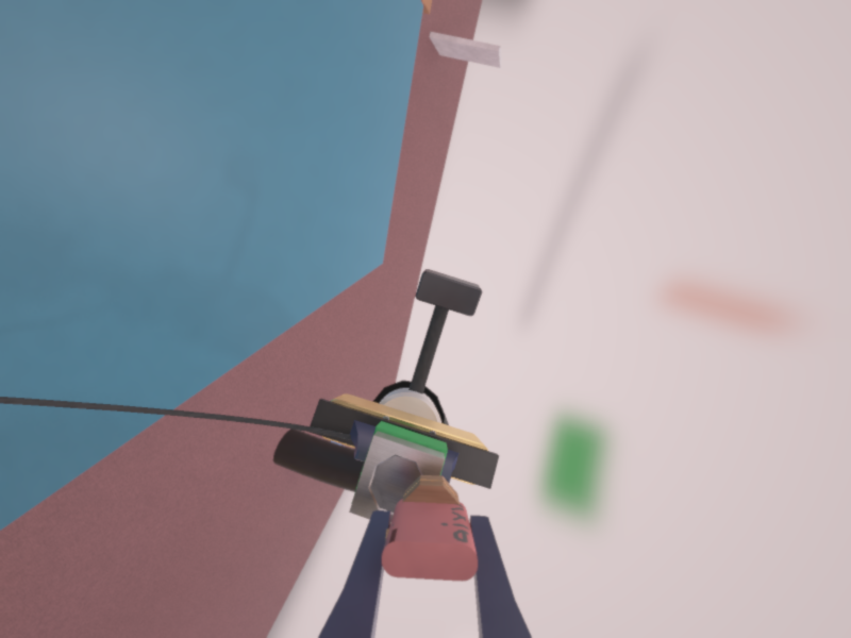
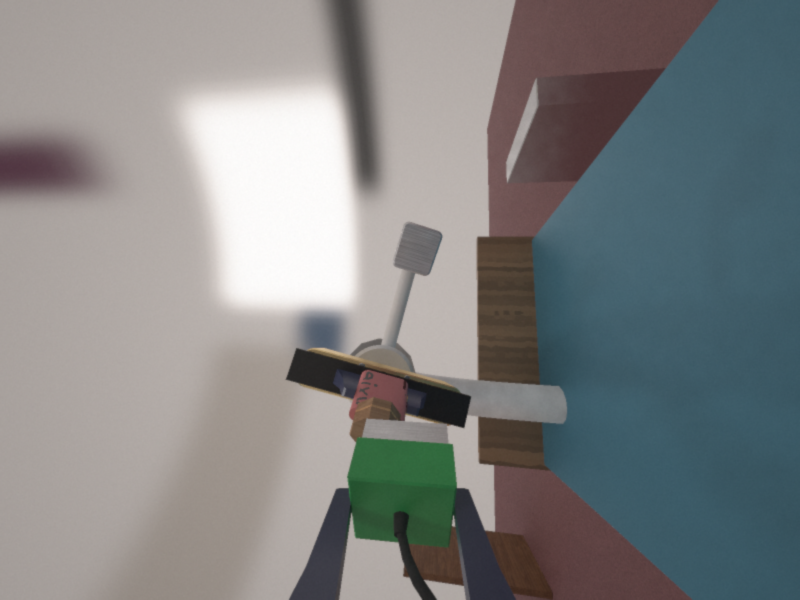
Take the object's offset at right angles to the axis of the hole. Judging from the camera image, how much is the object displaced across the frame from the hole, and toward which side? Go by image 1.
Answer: 16 mm toward the right

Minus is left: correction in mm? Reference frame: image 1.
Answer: -16 mm

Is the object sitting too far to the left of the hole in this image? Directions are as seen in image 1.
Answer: No

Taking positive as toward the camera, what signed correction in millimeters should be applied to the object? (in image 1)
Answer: +2 mm

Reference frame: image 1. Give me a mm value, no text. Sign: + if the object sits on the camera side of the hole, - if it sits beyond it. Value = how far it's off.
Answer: -2

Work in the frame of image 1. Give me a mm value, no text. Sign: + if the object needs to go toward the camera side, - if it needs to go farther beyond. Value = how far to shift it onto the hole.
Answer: 2
